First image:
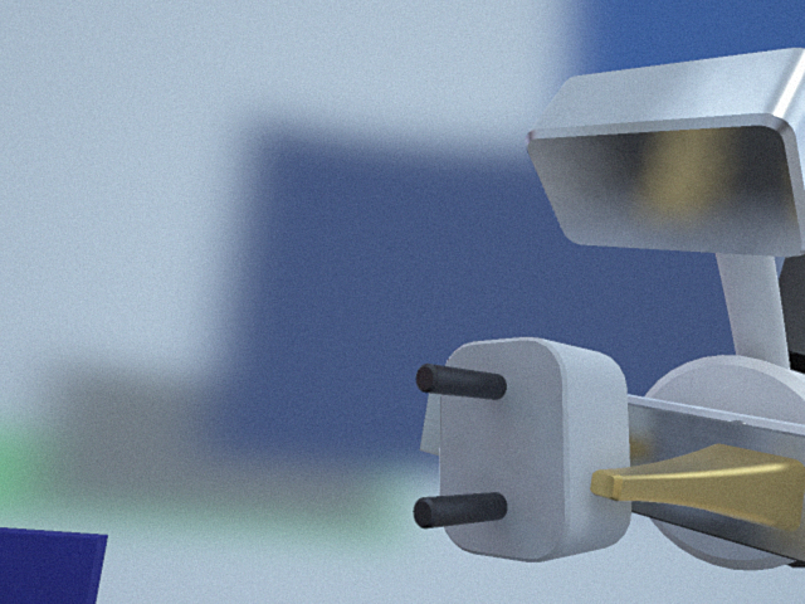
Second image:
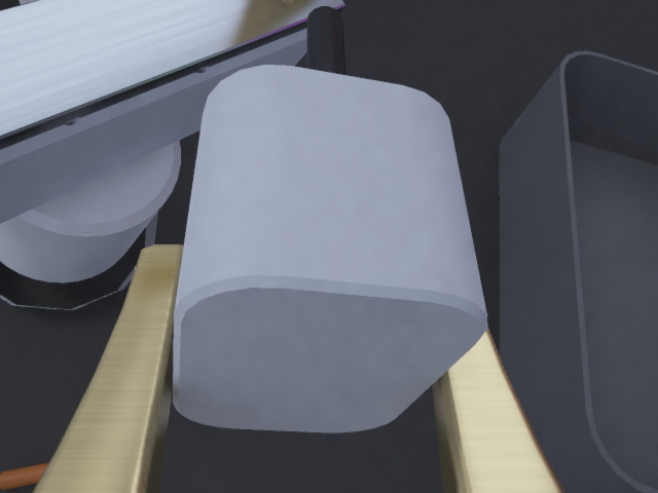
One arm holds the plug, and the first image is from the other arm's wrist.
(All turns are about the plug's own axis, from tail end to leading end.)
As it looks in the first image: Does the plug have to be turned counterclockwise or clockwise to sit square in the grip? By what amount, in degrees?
Clockwise, 10.8°
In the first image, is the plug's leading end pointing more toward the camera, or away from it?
Toward
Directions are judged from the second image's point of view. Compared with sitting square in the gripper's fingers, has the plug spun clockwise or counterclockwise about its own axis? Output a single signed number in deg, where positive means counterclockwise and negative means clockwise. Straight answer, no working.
-10.8
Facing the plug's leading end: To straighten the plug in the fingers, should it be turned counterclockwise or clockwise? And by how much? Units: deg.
Clockwise, 10.8°
